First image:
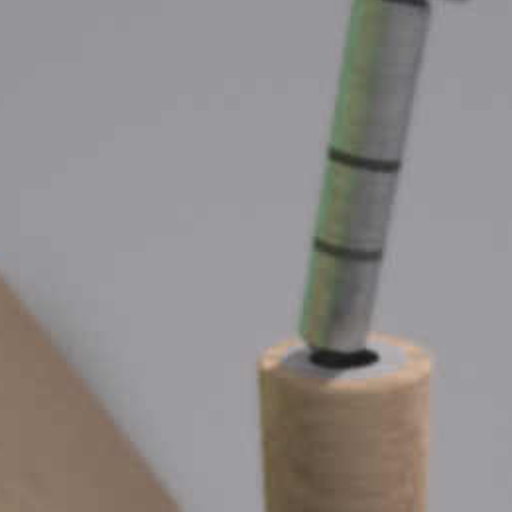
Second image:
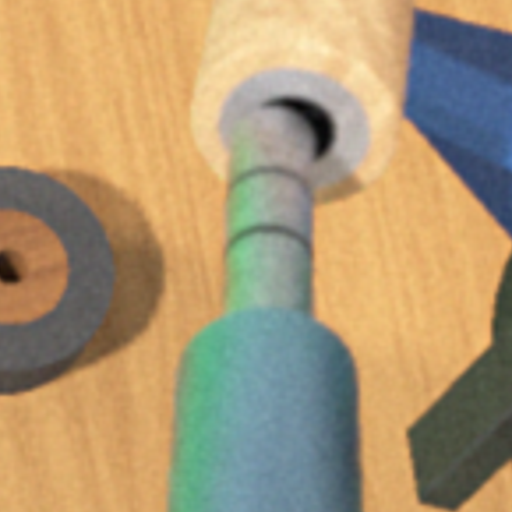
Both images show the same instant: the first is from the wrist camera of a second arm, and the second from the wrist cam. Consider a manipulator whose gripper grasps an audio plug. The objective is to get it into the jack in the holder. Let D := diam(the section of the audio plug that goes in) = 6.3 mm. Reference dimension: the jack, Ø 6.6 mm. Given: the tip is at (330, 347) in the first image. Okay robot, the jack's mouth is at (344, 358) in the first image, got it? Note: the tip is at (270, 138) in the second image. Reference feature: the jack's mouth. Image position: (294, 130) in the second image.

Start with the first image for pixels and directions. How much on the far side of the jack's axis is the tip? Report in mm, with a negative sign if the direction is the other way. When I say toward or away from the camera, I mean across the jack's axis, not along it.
1.3
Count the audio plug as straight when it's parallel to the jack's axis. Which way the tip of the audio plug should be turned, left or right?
It should be turned to the right.
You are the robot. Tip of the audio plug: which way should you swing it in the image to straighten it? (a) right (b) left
a
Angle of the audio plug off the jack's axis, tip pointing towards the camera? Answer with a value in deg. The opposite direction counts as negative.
-0.9
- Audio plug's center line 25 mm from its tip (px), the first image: (383, 55)
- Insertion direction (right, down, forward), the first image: [0.01, 0.88, 0.48]
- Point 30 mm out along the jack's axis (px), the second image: (246, 424)
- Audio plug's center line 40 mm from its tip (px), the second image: (265, 483)
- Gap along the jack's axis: 0.6 mm
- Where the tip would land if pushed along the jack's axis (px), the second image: (271, 133)
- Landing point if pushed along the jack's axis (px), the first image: (330, 353)
